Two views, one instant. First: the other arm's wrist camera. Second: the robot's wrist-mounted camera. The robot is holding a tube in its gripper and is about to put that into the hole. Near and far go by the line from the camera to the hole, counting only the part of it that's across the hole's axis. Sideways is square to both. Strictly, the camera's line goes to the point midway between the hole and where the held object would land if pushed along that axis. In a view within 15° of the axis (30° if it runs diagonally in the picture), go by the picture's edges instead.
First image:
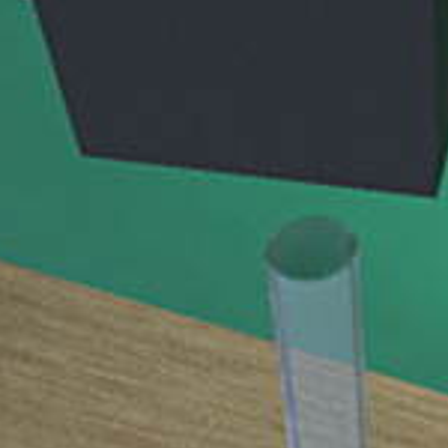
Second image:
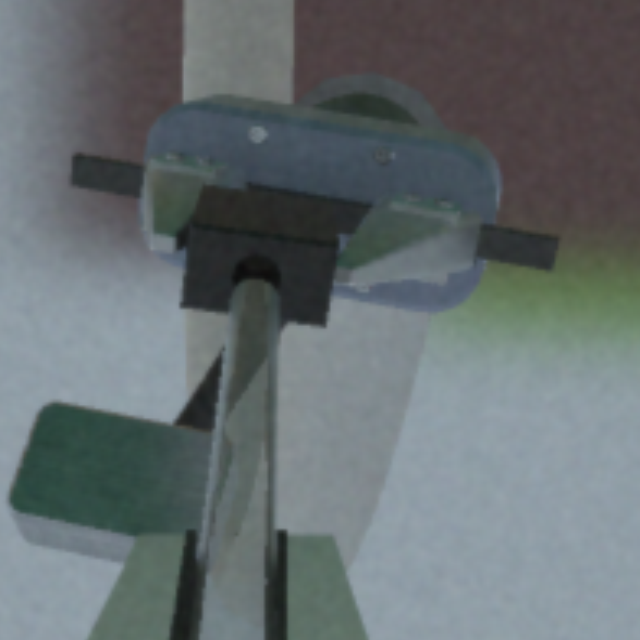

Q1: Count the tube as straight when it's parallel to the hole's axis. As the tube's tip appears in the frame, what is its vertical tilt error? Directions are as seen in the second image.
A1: Tip tilted up
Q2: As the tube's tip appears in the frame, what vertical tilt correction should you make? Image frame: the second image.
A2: Tip tilted down
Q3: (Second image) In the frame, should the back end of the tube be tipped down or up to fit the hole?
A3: up
